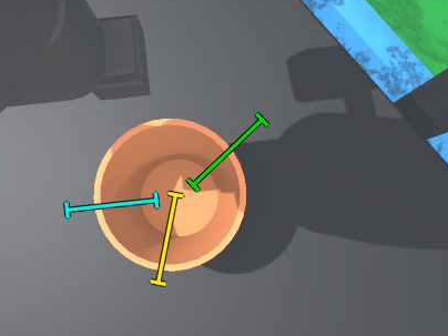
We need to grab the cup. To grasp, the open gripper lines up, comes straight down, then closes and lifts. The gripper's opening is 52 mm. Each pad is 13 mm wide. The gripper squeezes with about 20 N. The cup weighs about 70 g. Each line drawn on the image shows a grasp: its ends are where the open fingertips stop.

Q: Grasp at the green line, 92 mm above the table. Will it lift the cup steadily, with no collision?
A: No
